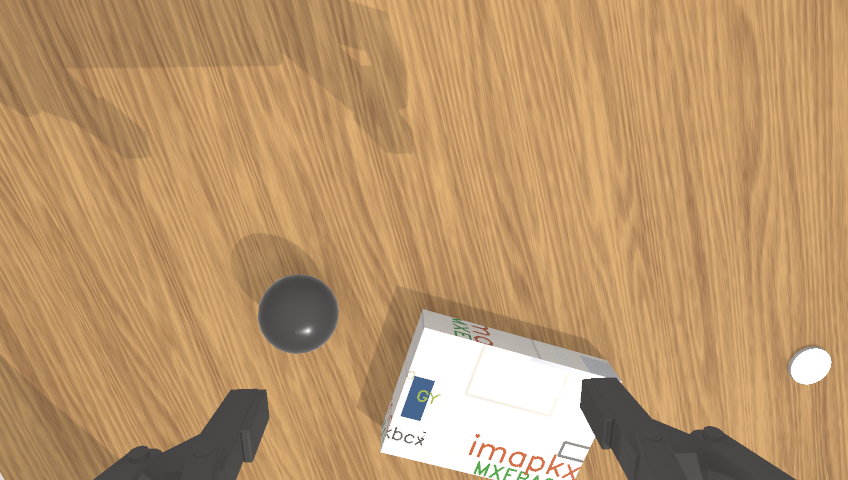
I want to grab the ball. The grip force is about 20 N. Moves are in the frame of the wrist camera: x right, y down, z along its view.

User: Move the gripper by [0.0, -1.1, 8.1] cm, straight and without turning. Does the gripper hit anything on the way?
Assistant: Yes
